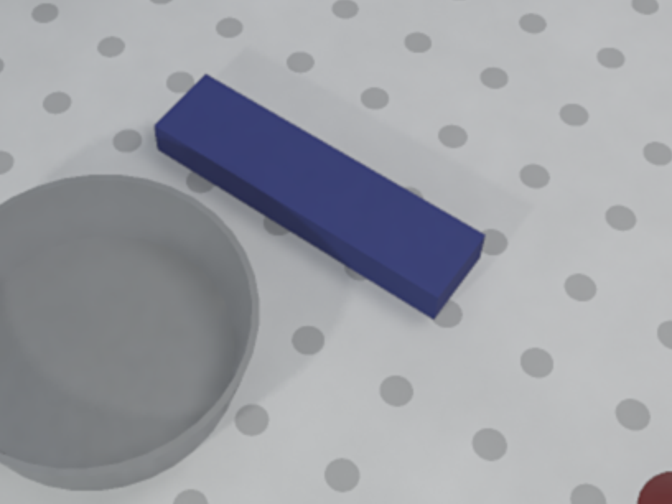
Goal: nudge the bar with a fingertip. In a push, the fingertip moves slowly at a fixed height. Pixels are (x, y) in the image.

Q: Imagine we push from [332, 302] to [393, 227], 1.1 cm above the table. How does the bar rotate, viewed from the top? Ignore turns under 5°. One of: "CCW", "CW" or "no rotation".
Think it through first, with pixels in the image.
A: In the image, it goes mostly up.
The center of mass is at [313, 190].
The push's line passes right of the center of mass.
Pushing up, right of the center of mass, turns it counterclockwise.
Answer: CCW
